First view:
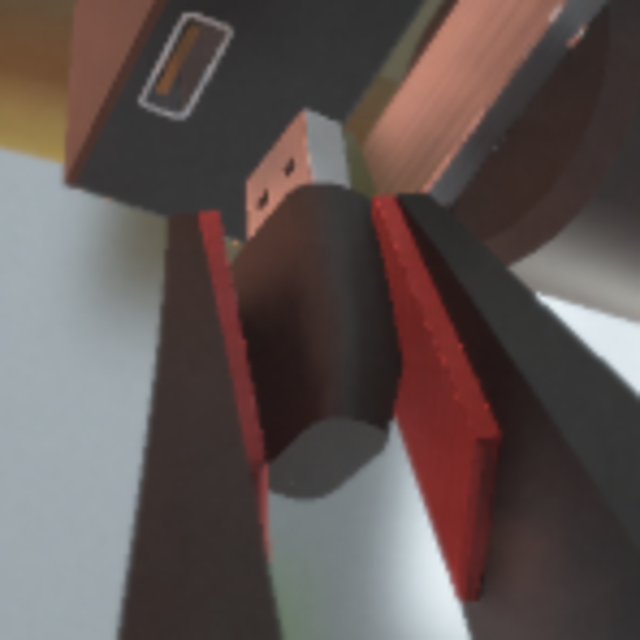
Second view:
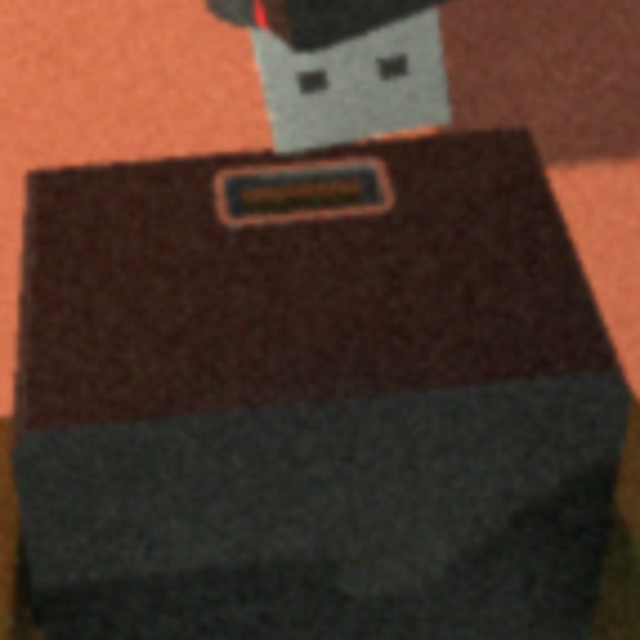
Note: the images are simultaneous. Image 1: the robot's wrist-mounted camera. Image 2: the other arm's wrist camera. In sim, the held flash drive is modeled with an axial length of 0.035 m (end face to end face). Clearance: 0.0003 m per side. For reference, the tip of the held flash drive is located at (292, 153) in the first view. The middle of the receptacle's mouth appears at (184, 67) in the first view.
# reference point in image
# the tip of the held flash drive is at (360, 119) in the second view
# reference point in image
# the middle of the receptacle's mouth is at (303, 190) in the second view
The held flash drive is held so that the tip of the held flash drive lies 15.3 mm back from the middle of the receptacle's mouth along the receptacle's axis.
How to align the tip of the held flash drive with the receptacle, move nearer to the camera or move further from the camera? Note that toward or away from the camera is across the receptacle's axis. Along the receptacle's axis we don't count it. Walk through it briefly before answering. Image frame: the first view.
The first view: tip at (292, 153), receptacle at (184, 67)
The second view: tip at (360, 119), receptacle at (303, 190)
Let g be the gap along the axis, d the offset away from the first view's camera, and s the offset to the right in the first view
s ≈ 9.8 mm
In the first view it looks 10.2 mm out along the axis: 0.52 g + 0.85 d - 0.07 s = 10.2
In the second view it looks 4.8 mm out along the axis: 0.74 g - 0.45 d - 0.51 s = 4.8
Solving: g = 15.3 mm, d = 3.4 mm
So: Nearer

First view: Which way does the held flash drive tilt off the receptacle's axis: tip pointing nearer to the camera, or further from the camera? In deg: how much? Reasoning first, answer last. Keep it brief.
If it were straight, the held flash drive would be seen about 37° from end-on
It's seen about 43° from end-on
Its back end leans 43 - 37 = 6° further from the camera, so its tip points nearer to the camera
So: 6° nearer

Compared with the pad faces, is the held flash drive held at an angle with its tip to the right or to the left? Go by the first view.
Right

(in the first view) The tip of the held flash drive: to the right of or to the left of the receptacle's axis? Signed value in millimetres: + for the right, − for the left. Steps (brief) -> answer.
Tip at (292, 153), receptacle at (184, 67)
Gap along the axis ≈ 15.3 mm
Pushed straight in, it lands at (273, 76)
Its miss has a component of 85.0 px to the right
Scale that way ≈ 8.66 px/mm
Offset = 85.0 / 8.66 = 9.8 mm
So: 9.8

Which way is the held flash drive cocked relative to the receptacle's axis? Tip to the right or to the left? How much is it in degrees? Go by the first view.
5° right

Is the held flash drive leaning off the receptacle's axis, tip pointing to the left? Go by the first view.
No

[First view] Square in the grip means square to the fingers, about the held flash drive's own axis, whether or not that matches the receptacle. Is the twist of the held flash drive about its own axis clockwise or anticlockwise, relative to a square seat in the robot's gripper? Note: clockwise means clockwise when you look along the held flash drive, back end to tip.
Clockwise

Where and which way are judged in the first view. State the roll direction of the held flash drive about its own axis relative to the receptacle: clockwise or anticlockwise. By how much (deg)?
2° clockwise
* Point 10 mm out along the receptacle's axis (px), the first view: (190, 115)
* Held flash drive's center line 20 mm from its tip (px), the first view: (306, 305)
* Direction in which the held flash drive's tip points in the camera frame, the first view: [0.03, -0.65, 0.76]
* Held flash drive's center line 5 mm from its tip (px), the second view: (350, 62)
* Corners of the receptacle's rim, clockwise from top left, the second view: (222, 176), (375, 163), (386, 205), (227, 220)
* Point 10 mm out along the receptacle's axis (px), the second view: (302, 92)
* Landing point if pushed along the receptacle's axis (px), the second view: (357, 279)

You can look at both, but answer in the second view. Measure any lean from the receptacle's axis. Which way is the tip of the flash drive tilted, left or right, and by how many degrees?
Right, 8 degrees
